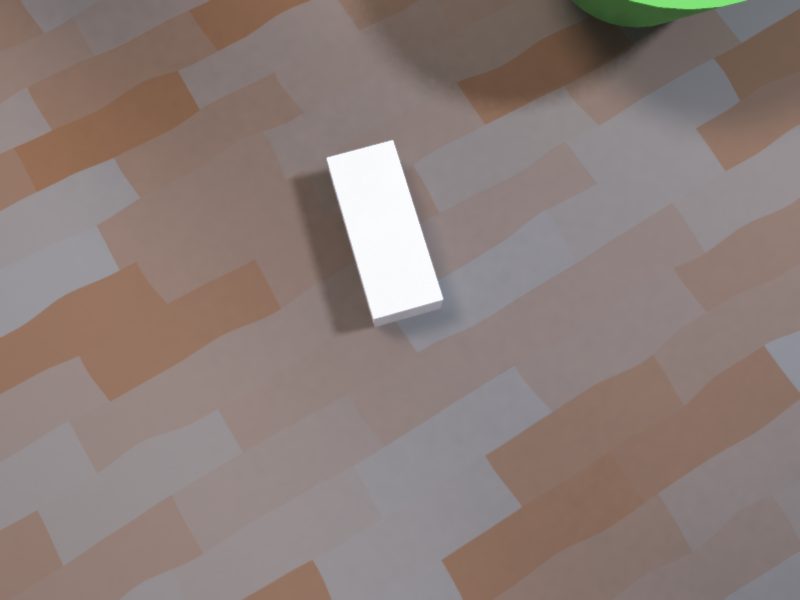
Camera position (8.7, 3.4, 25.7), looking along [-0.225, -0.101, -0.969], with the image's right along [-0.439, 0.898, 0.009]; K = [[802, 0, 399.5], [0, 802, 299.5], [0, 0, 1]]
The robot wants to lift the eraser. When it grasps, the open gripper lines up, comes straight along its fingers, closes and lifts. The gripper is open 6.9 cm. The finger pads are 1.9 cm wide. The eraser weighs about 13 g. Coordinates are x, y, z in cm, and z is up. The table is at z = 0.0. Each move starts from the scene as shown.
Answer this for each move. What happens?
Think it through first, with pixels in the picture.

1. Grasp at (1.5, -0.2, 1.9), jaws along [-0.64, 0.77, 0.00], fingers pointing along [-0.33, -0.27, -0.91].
Open fingertips: (280, 263) and (495, 214)
Their height above the table: 1.9 cm
Way in: clear.
Between the pads: nothing. They close 0.3 cm short of it.
Answer: The fingers miss it, and close on air.

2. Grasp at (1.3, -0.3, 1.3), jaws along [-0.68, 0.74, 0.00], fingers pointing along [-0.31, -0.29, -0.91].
Open fingertips: (285, 267) and (492, 209)
Their height above the table: 1.3 cm
Way in: clear.
The fingers overlap it by 0.4 cm from their tips.
Width at the pads: 2.1 cm
Once gripped, the pads press on it head-on.
Weight: about 13 g
Center of mass: (383, 233)
The pads can hold that.
Answer: It's held firmly, and lifts cleanly.

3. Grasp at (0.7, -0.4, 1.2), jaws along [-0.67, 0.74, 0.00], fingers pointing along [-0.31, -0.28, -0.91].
Open fingertips: (290, 250) and (496, 194)
Their height above the table: 1.2 cm
Way in: clear.
The fingers overlap it by 0.5 cm from their tips.
Width at the pads: 2.1 cm
Once gripped, the pads press on it head-on.
Weight: about 13 g
Center of mass: (383, 233)
The pads can hold that.
Answer: It's held firmly, and lifts cleanly.

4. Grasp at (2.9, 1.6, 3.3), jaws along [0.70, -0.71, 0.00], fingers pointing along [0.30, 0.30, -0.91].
Open fingertips: (310, 327) and (535, 254)
Their height above the table: 3.3 cm
Way in: clear.
Between the pads: nothing. They close 1.8 cm short of it.
Answer: The fingers miss it, and close on air.

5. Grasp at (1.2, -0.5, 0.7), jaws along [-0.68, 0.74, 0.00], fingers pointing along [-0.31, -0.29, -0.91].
Open fingertips: (284, 265) and (486, 209)
Their height above the table: 0.7 cm
Way in: clear.
The fingers overlap it by 1.1 cm from their tips.
Width at the pads: 2.2 cm
Once gripped, the pads press on it head-on.
Weight: about 13 g
Center of mass: (383, 233)
The pads can hold that.
Answer: It's held firmly, and lifts cleanly.
